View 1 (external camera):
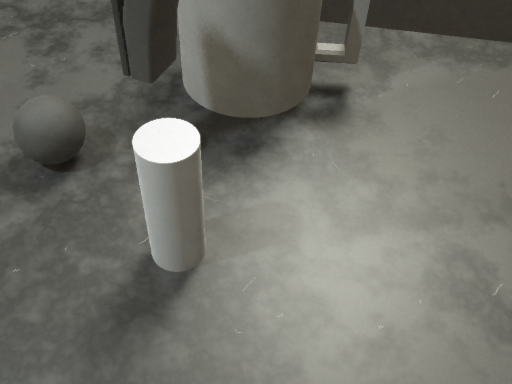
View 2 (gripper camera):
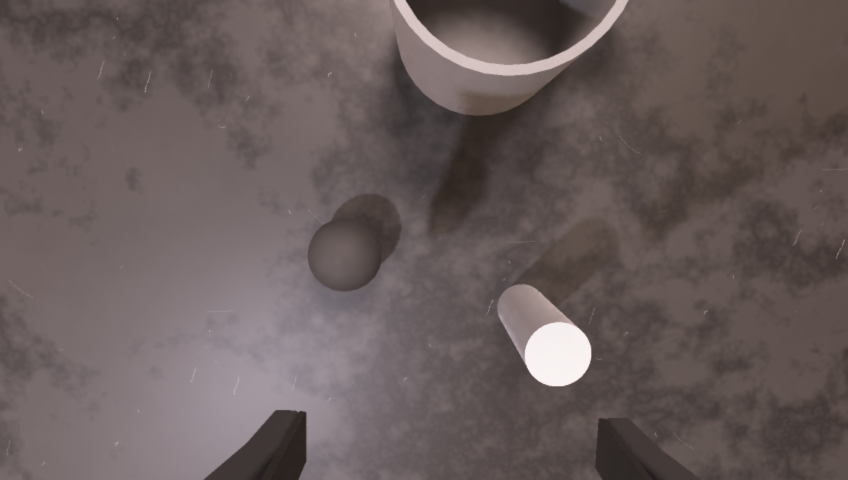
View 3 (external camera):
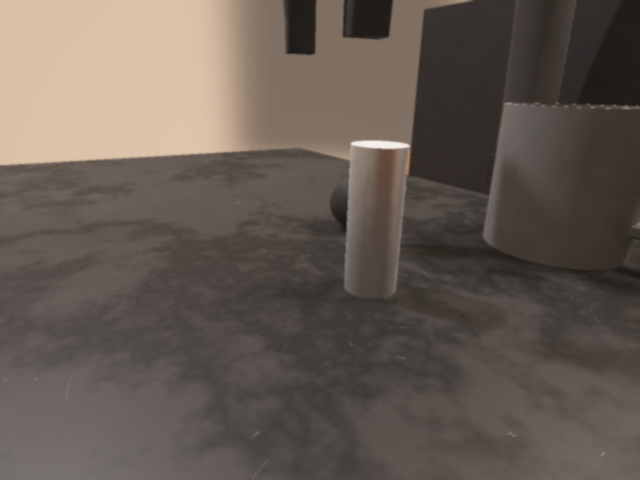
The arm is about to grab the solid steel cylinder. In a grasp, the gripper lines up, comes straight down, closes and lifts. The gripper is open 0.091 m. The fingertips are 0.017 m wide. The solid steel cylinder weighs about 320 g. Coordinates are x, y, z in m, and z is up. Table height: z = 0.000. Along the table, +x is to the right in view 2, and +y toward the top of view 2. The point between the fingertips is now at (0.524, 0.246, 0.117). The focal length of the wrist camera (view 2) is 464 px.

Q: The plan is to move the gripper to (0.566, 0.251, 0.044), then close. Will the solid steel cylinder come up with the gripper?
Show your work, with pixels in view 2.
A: Open fingertips: (434, 341) and (628, 345)
Their height above the table: 0.044 m
Way in: clear.
The fingers overlap it by 0.029 m from their tips.
Width at the pads: 0.027 m
Once gripped, the pads press on it head-on.
Weight: about 320 g
Center of mass: (536, 327), 0.007 m horizontally from the middle of where it's gripped
The pads can hold that.
Answer: Yes.

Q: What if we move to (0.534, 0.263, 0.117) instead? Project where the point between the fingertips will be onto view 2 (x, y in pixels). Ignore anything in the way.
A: (483, 386)

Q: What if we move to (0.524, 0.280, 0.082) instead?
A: (445, 303)
